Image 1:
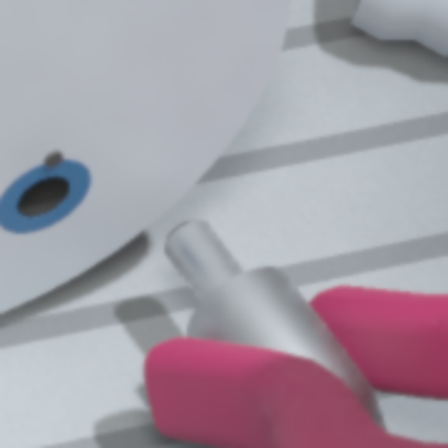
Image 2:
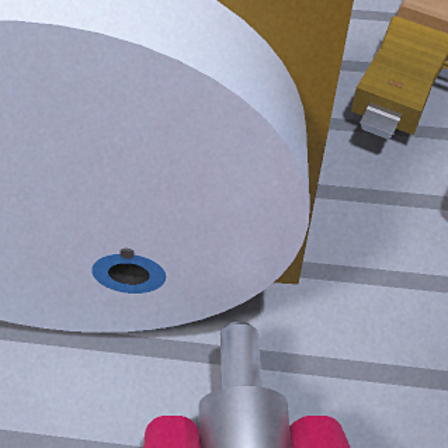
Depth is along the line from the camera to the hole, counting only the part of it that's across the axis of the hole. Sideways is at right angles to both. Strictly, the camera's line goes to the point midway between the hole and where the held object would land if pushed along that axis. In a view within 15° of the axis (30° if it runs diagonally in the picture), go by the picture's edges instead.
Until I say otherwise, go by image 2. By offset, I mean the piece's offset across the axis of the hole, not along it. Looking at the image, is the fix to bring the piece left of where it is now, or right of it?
The fix is to bring it left.
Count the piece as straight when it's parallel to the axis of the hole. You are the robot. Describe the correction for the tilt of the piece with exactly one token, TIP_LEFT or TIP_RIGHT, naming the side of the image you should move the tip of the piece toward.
TIP_RIGHT
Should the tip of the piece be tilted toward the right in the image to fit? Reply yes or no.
yes
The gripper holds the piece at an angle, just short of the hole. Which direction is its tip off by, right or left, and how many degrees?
Left, 4 degrees
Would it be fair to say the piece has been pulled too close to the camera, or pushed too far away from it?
pushed
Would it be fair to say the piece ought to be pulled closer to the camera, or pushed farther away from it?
pulled
